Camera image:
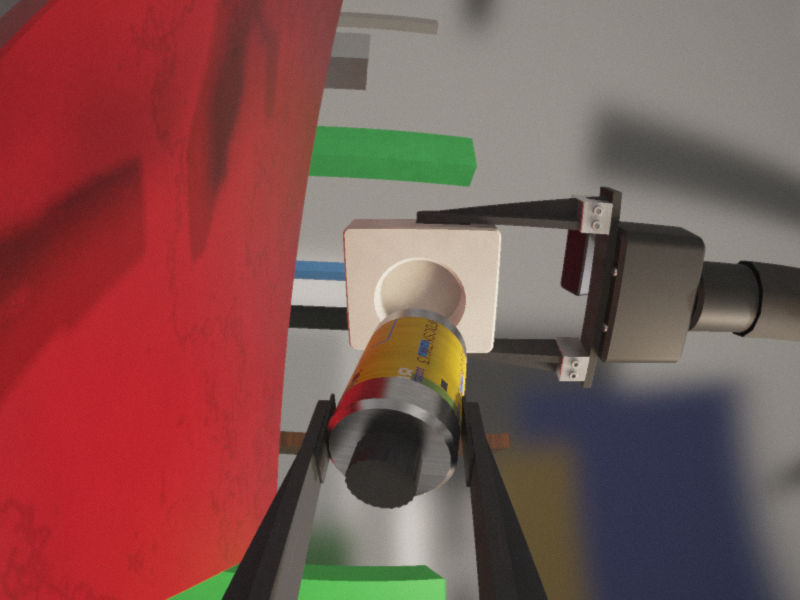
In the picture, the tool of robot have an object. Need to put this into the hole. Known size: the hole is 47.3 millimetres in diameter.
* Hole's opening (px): (419, 301)
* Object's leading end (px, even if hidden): (418, 350)
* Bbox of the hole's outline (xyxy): [378, 261, 462, 339]
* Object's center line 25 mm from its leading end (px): (409, 383)
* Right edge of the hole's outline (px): (462, 305)
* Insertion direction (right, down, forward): [0.08, -0.37, 0.92]
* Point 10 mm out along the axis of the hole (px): (419, 308)
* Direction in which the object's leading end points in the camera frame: [0.17, -0.39, 0.91]
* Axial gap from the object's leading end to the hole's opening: 6.04 cm
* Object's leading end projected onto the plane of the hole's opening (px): (423, 298)
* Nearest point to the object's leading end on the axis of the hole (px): (414, 354)
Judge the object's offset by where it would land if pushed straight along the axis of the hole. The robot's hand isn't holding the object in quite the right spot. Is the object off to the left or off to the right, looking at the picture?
It's off to the right.
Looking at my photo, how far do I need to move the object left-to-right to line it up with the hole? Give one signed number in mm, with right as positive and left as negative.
-1.5 mm
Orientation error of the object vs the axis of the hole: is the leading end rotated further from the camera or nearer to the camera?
Nearer
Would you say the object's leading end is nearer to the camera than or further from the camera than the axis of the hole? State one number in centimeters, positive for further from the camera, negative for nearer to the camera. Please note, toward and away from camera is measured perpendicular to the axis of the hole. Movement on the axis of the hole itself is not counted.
-0.22
